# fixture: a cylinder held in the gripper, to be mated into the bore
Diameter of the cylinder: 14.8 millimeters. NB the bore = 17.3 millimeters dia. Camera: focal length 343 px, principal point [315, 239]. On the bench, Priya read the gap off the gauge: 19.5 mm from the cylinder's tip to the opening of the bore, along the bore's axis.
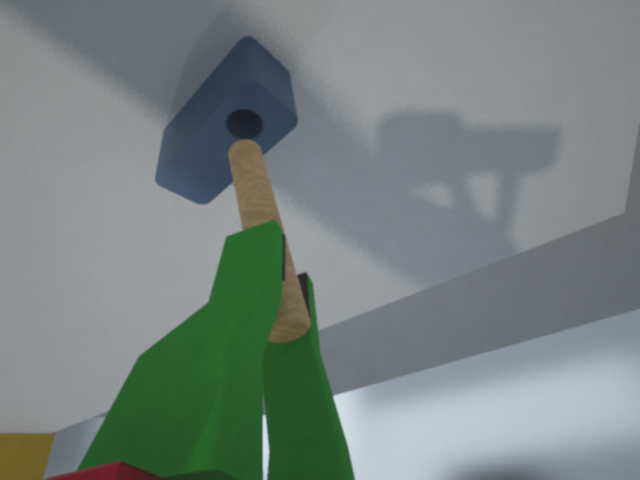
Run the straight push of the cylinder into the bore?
Not yet. Tilt the cylinder's back end 7° to the left and 5° away from the viewer, pivoting on its tip. Then push it straight in.

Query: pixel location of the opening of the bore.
[244, 126]

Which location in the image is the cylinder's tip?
[244, 152]

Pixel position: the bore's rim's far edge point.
[245, 140]

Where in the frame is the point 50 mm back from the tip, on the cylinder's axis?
[263, 233]

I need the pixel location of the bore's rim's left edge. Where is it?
[226, 125]

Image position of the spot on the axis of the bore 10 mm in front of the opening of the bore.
[245, 139]

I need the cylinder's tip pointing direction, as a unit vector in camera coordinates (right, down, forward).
[-0.26, -0.75, 0.61]

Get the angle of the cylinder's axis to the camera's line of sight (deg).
36°

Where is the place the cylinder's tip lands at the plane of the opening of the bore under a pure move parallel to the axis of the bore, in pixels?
[244, 125]
